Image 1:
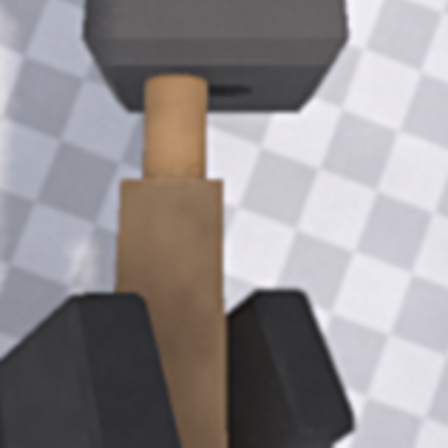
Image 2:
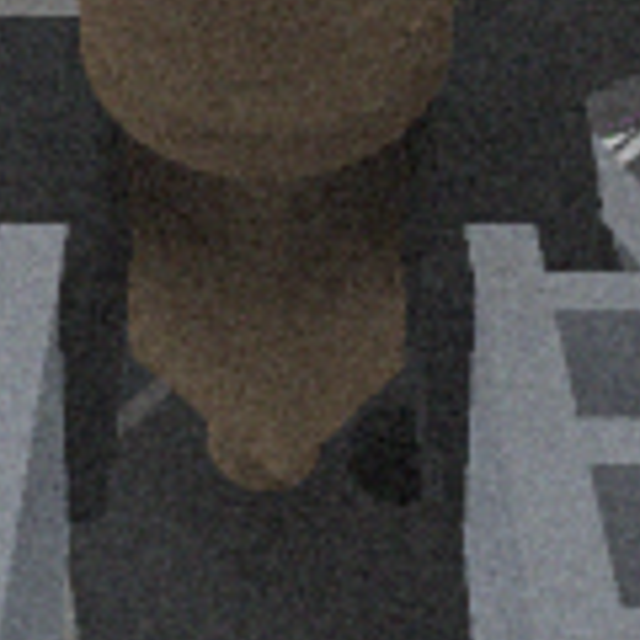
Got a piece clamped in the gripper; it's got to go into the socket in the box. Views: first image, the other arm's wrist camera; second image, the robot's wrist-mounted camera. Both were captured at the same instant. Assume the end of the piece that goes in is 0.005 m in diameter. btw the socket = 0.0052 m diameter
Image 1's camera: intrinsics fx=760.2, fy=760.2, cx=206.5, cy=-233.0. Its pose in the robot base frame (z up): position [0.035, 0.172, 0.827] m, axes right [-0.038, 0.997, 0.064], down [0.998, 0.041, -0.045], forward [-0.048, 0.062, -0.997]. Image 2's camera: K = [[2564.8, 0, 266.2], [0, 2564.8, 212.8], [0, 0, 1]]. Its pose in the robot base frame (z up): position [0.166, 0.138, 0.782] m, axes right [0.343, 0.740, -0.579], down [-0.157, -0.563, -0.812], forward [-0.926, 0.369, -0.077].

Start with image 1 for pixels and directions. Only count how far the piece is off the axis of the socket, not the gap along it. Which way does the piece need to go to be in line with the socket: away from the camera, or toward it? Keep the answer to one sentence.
It needs to go away from the camera.
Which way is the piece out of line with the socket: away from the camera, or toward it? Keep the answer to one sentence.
It is out of line toward the camera.
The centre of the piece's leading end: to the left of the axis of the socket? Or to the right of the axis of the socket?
Left
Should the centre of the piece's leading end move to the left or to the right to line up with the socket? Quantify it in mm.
Right, 4.0 mm
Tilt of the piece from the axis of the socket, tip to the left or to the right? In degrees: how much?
0°
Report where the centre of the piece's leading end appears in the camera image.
(176,81)
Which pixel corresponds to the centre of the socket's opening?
(223,90)
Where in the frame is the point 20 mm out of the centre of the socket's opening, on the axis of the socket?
(226,385)
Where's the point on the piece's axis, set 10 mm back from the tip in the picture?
(173,224)
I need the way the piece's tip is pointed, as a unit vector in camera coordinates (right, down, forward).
[0.00, -0.84, 0.55]
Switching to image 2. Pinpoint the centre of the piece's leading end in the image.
(265,443)
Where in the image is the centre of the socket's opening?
(403,452)
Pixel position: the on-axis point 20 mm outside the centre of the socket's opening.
(427,206)
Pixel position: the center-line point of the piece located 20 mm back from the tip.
(265,195)
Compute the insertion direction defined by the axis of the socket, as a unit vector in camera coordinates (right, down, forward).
[0.00, 0.55, 0.84]
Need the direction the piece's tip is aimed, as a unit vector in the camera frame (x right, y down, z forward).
[0.00, 0.55, 0.84]
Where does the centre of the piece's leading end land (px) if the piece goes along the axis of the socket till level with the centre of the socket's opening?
(265,445)
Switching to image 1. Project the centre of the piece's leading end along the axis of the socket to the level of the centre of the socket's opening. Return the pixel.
(176,79)
